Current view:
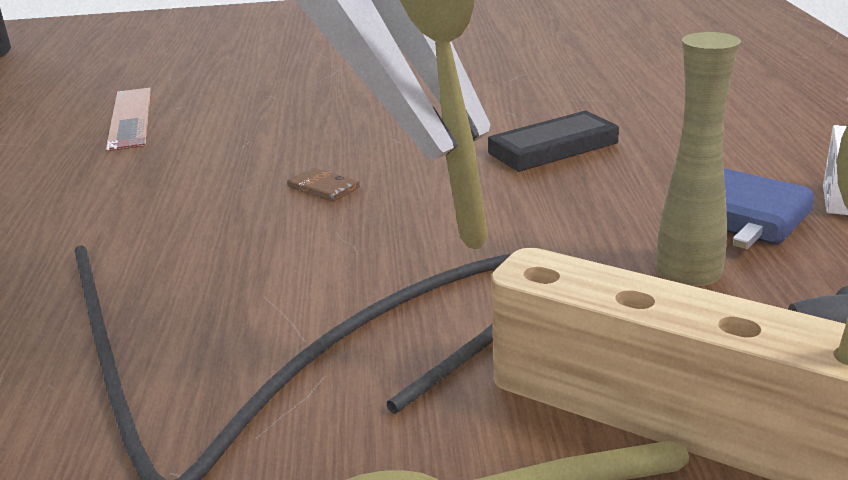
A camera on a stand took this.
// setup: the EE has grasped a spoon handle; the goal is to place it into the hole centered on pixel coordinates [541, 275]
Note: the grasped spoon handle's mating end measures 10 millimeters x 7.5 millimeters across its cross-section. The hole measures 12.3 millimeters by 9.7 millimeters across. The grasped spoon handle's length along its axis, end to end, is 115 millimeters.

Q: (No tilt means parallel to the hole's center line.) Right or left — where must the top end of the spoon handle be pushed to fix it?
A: It must be pushed to the right.
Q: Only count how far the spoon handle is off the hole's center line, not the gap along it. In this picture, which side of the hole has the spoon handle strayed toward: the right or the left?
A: It has strayed toward the left.
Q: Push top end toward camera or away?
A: away
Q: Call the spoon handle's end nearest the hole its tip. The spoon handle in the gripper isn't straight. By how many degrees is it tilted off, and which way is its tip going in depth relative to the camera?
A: 5.4°, tip away from the camera
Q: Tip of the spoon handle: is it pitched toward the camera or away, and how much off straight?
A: Away, 5.4°
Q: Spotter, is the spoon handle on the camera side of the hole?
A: No
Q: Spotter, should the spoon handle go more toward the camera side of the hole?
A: Yes
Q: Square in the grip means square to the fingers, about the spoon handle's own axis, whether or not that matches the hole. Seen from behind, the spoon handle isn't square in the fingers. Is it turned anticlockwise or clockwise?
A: anticlockwise
